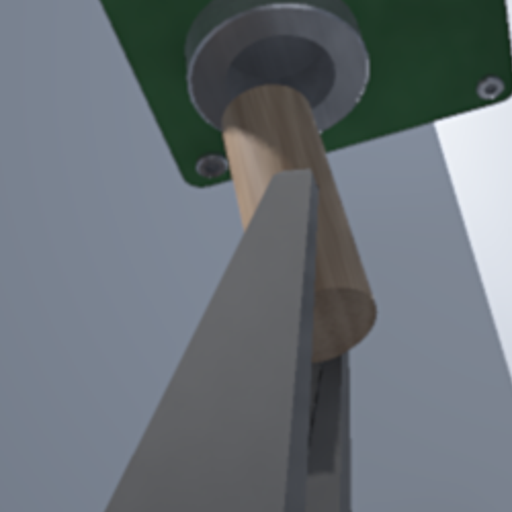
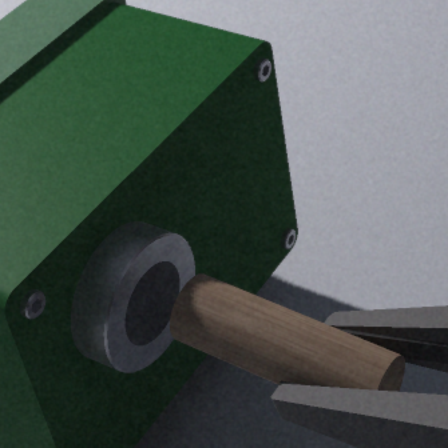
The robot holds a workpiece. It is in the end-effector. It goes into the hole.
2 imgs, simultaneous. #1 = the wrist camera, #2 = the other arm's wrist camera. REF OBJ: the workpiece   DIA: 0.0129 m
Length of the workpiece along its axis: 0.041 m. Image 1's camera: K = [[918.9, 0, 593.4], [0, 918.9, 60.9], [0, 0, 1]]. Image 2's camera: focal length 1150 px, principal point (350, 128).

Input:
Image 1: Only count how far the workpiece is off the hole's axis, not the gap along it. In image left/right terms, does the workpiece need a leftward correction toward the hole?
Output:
No

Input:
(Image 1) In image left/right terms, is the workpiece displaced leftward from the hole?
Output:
Yes

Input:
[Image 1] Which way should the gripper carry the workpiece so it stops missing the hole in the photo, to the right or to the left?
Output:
It should carry it to the right.

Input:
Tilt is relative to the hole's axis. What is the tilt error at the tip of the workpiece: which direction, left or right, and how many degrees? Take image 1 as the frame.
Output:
Left, 3°
